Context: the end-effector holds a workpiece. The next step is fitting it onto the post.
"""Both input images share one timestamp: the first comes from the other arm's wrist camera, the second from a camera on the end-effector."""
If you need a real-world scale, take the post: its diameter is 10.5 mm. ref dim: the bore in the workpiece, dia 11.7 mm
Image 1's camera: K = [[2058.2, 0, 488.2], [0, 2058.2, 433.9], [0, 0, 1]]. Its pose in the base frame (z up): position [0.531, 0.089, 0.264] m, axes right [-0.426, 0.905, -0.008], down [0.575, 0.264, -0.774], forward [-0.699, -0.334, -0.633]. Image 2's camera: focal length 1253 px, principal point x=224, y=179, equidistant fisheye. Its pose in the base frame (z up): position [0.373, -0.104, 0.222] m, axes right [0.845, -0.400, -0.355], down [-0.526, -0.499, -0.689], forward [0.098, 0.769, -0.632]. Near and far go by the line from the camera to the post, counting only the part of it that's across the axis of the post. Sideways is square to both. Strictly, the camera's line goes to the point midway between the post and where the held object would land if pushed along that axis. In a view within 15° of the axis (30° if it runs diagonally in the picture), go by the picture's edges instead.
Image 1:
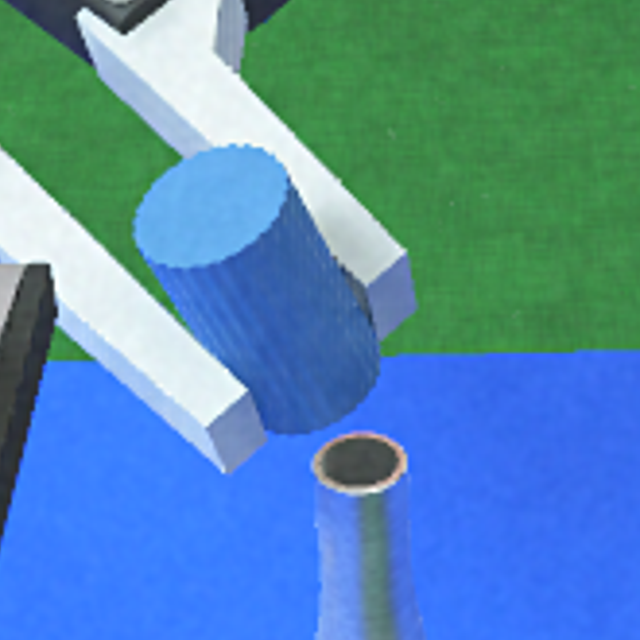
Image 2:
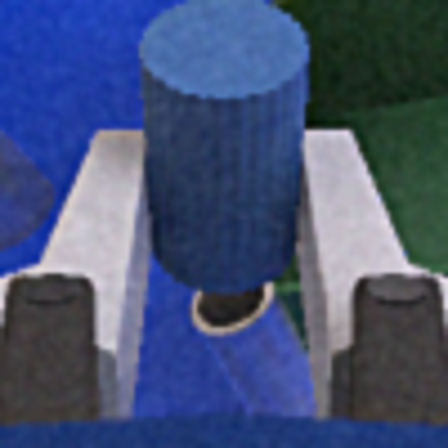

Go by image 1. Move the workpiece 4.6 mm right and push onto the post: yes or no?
No. Tilt the workpiece's top 17.9° right and 10.8° to the far side, pivoting on its lower end. Then make that move, and push it straight on.
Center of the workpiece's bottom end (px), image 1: x=310, y=375
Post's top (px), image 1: x=359, y=461
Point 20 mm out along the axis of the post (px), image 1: x=350, y=313
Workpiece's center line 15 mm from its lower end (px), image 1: x=256, y=283
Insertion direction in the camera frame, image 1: [0.01, 0.77, 0.63]
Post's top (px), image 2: x=231, y=298
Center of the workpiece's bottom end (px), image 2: x=224, y=238
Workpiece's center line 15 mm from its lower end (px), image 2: x=224, y=136
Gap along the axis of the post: 12.2 mm
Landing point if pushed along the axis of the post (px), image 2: x=261, y=308
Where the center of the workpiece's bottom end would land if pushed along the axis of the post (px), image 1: x=317, y=463
